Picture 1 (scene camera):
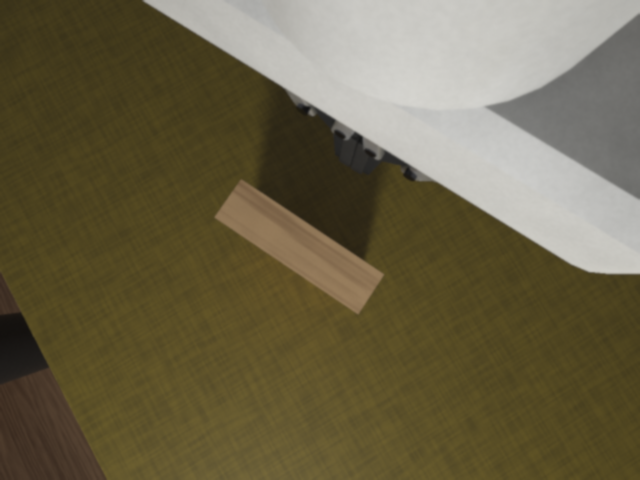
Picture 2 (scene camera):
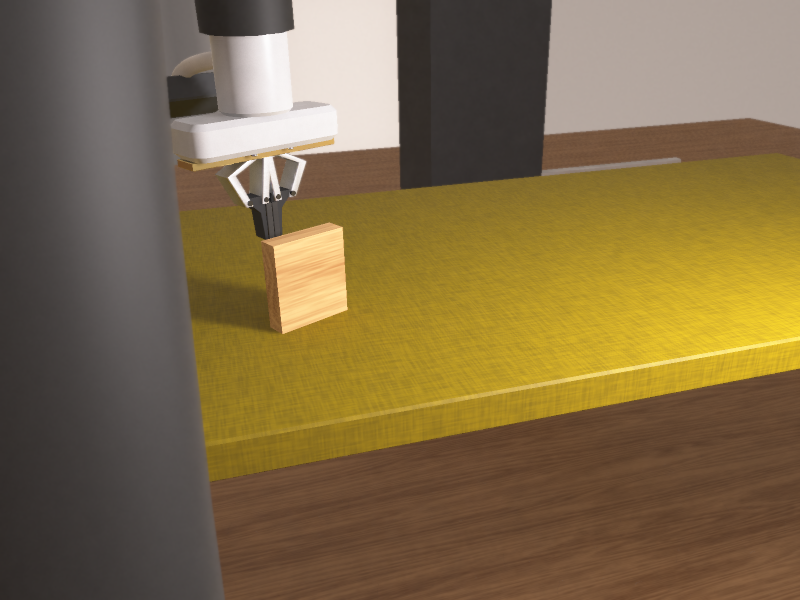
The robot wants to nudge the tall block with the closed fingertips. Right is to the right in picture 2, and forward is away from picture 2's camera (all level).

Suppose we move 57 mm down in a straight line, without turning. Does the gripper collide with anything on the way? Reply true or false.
false
